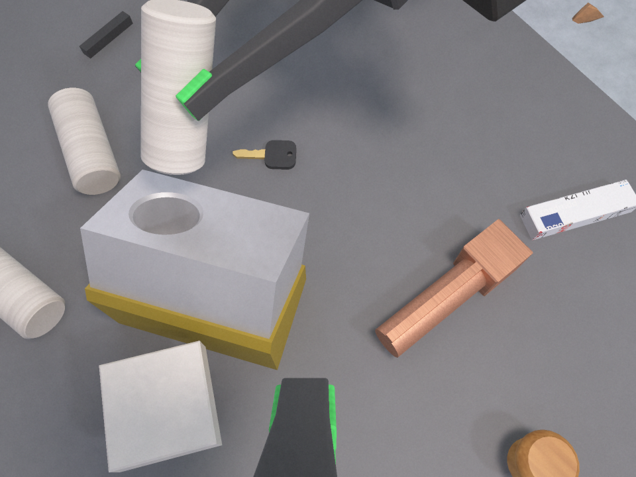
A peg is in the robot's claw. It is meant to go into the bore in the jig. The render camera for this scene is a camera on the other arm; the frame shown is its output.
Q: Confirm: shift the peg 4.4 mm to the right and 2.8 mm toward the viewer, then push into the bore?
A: Not yet. That move goes the wrong way. Swing the peg's rear end 4° to the left and 2° toward the viewer, pivoting on its tip. Shift the peg 4.4 mm to the left and 2.8 mm toward the viewer. Then guide it straight in.

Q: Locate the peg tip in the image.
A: (173, 161)

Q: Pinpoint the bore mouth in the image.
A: (166, 212)

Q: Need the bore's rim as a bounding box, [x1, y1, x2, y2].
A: [132, 194, 199, 232]

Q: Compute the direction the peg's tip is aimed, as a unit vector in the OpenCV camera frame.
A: [-0.19, 0.80, 0.56]

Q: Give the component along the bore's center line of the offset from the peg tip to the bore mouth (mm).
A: 30.1 mm

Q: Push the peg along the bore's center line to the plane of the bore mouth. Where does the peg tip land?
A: (174, 209)

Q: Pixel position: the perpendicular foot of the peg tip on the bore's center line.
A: (164, 164)
